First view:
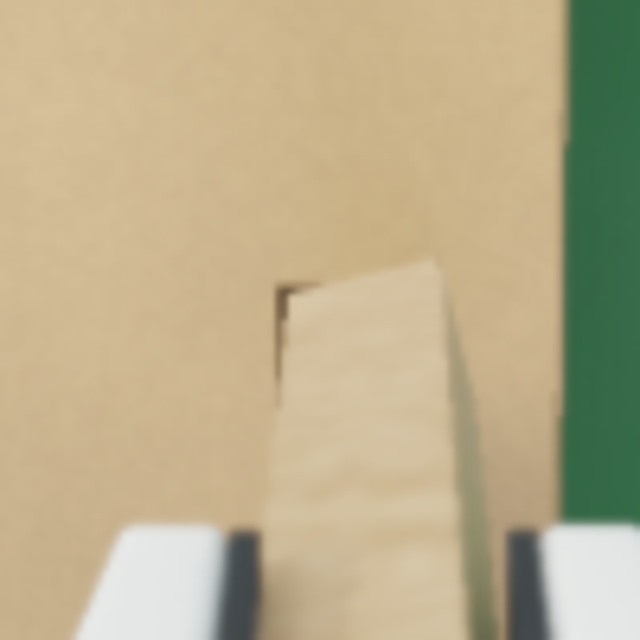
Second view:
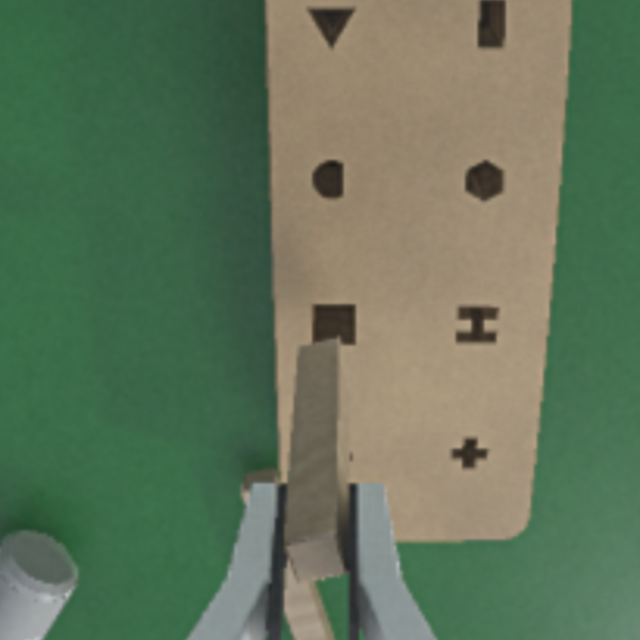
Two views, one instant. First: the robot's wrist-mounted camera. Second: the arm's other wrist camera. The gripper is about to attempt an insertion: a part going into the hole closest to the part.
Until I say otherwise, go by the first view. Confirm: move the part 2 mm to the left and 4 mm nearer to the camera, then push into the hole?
Not yet. That move goes the wrong way. Roll the part 14.2° clockwise, as seen from its tail end. Shift the part 2 mm to the left and 4 mm further from the camera. Then push it straight in.
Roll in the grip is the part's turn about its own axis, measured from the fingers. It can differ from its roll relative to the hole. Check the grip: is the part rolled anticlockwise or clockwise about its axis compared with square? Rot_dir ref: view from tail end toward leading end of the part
anticlockwise
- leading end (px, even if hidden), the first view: [383, 346]
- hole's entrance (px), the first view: [353, 362]
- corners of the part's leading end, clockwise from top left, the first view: [301, 299], [432, 266], [464, 393], [334, 425]
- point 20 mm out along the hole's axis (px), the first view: [350, 471]
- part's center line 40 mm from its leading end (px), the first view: [383, 580]
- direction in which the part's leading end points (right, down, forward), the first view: [0.00, -0.20, 0.98]
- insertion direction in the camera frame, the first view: [0.00, -0.22, 0.98]
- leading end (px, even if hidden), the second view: [324, 359]
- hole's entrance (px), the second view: [333, 324]
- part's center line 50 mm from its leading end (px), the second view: [318, 506]
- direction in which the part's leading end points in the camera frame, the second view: [0.00, -0.56, 0.83]
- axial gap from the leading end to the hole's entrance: 9 mm
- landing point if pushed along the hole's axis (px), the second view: [325, 339]
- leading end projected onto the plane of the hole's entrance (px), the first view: [383, 304]
